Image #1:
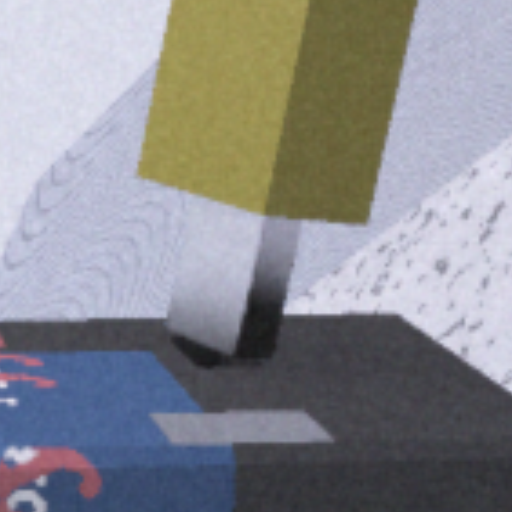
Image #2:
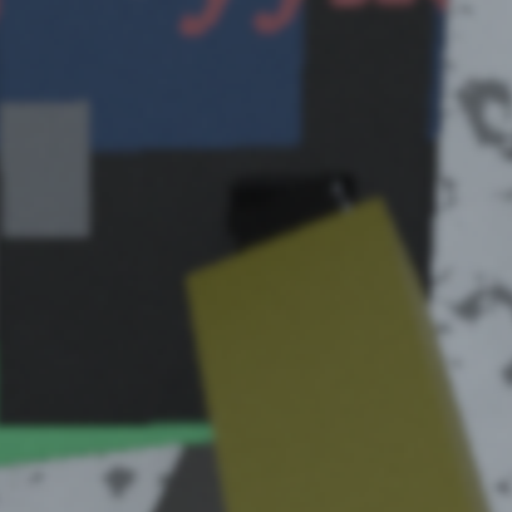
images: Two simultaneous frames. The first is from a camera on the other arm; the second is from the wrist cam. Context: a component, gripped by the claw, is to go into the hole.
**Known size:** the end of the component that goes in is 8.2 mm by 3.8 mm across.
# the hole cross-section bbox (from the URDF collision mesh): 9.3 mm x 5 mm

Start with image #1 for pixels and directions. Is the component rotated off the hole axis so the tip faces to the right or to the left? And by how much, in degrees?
left, 8.9°

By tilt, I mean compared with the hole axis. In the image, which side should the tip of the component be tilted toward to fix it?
Right

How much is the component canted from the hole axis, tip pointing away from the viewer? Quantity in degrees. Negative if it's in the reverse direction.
-5.2

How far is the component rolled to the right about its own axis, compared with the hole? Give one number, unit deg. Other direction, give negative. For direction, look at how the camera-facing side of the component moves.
24.0

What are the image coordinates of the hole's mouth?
x=214, y=350

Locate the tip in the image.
x=217, y=344

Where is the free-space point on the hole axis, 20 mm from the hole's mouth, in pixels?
x=226, y=81

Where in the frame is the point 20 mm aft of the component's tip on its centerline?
x=274, y=76

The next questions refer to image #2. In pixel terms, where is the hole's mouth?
x=291, y=206

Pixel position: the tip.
x=288, y=211

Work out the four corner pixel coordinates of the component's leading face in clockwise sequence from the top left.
x=230, y=213, x=329, y=171, x=347, y=210, x=248, y=250

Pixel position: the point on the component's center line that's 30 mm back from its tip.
x=345, y=450

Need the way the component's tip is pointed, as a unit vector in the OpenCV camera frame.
[0.05, -0.60, 0.80]

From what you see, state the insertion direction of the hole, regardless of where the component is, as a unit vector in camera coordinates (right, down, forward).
[0.10, -0.45, 0.89]

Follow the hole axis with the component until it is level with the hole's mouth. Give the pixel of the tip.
x=288, y=209

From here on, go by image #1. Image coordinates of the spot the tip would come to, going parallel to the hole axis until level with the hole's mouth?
x=217, y=351
